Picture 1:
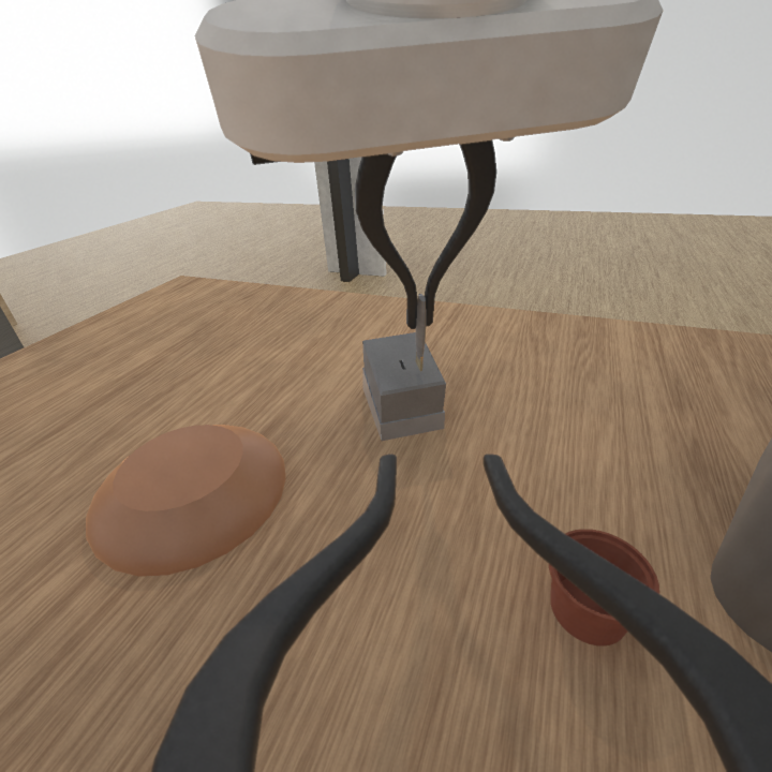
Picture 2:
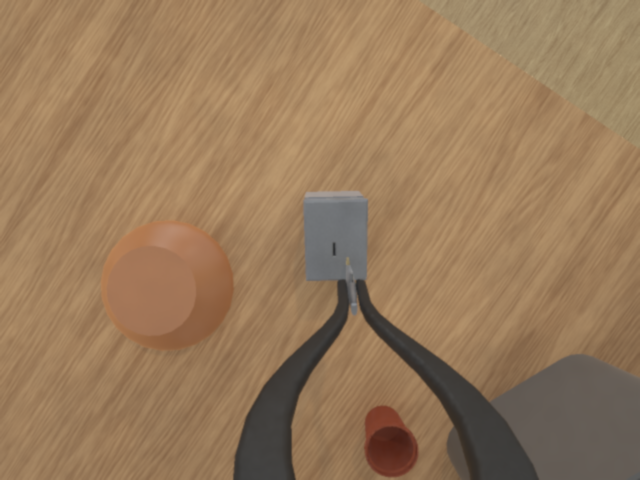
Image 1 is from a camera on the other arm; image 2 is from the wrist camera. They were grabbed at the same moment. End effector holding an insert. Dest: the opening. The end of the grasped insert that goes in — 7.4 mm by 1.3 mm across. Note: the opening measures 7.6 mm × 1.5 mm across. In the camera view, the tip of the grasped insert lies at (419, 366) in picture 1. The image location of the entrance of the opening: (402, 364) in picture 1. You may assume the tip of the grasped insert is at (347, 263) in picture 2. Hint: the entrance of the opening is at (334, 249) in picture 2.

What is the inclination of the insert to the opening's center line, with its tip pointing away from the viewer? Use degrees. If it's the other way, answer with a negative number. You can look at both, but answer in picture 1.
6
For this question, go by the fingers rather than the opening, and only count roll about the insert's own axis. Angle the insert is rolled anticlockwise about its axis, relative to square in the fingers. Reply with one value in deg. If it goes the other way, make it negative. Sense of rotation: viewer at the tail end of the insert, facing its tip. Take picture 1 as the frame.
2
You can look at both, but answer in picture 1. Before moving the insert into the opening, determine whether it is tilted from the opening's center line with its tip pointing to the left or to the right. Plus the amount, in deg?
1 deg right
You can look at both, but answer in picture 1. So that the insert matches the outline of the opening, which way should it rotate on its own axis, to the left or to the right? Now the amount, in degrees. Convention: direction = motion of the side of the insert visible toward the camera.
2 deg left
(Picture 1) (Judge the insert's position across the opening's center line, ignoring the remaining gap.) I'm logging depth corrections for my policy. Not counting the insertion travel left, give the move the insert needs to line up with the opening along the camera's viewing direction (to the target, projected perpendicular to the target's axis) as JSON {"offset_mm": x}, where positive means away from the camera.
{"offset_mm": 4.8}
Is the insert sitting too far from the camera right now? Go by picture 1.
No
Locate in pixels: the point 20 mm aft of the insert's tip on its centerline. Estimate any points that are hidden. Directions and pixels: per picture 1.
(420, 338)
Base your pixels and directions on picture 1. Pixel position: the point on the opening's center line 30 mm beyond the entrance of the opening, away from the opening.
(403, 318)
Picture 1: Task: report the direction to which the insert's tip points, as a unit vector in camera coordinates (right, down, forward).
[0.03, 0.65, 0.76]
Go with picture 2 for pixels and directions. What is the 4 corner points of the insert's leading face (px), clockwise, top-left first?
(346, 257), (348, 256), (348, 269), (346, 269)
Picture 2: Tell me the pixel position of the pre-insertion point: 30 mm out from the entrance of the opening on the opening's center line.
(337, 265)
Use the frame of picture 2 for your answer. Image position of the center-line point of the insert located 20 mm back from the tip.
(349, 279)
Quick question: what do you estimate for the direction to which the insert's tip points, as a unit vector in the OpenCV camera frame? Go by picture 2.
[0.05, -0.29, 0.96]
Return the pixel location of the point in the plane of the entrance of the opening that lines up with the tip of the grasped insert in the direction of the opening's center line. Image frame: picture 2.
(347, 261)
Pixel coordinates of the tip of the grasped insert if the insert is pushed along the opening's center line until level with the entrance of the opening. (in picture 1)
(418, 371)
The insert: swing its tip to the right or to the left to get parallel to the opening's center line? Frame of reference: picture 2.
Left
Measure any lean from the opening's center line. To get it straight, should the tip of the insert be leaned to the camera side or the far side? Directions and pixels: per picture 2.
Lean it 4° to the far side.
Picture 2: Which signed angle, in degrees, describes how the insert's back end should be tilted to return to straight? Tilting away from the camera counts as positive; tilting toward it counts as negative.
-4°
